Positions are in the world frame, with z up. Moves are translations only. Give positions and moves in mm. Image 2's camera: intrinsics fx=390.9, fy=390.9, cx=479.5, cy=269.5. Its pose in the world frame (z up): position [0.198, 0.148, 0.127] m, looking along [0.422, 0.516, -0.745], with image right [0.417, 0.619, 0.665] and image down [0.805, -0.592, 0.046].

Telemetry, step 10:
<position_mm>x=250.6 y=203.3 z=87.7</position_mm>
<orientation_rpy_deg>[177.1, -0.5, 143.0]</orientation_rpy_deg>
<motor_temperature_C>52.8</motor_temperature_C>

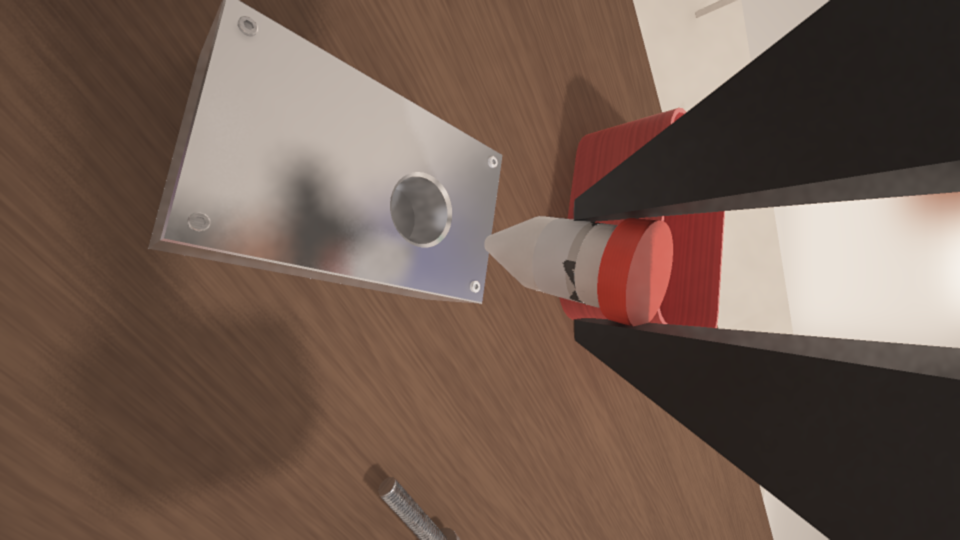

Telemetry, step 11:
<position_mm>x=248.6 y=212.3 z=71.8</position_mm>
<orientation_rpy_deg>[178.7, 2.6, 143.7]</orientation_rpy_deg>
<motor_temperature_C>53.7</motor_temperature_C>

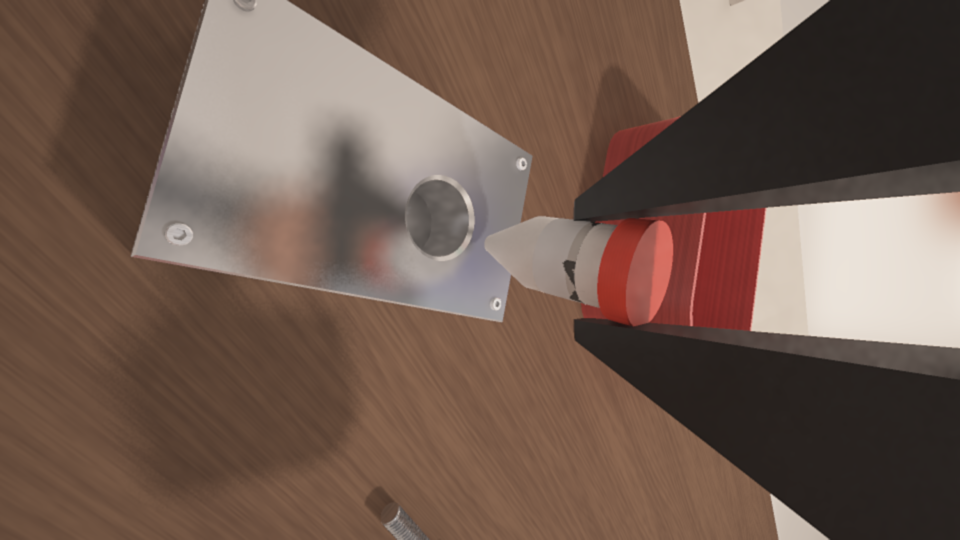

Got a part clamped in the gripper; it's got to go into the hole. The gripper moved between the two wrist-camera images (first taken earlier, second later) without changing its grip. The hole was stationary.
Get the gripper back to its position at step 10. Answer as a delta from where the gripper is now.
x=2.0 y=-9.0 z=15.9
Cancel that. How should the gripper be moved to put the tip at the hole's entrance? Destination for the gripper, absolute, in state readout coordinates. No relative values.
x=235.2 y=205.1 z=66.2
